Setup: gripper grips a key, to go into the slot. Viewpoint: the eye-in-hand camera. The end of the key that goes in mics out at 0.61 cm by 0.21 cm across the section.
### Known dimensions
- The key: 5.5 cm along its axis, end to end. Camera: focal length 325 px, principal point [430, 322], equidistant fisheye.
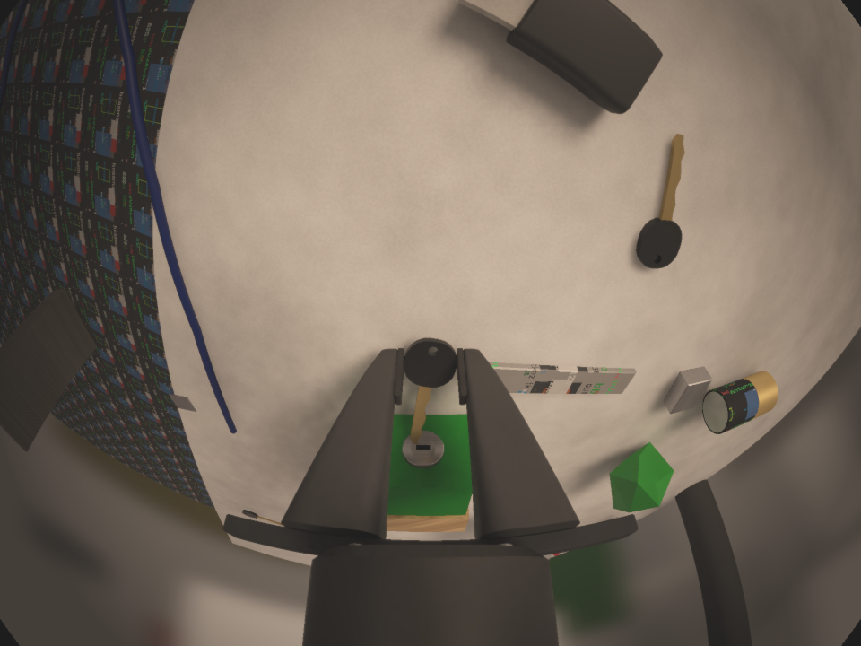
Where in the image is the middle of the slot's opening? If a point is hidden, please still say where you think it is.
[423, 447]
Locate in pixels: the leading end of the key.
[415, 442]
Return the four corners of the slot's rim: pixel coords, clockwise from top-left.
[416, 445], [430, 445], [430, 449], [416, 449]
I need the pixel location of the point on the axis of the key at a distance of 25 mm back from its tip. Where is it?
[423, 401]
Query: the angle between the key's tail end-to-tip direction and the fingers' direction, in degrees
107.6
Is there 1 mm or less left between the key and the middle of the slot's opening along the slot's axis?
yes
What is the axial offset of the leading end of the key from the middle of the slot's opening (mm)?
0.6
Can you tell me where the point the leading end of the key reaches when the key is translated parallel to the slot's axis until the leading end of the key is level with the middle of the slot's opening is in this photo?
[415, 443]
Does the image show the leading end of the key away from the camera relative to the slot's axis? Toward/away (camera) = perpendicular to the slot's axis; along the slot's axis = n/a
yes
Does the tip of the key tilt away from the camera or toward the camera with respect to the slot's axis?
toward
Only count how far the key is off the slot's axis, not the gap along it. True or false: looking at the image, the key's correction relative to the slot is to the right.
True
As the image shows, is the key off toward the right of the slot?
No
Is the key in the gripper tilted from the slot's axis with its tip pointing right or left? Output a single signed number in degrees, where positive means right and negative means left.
-10.4
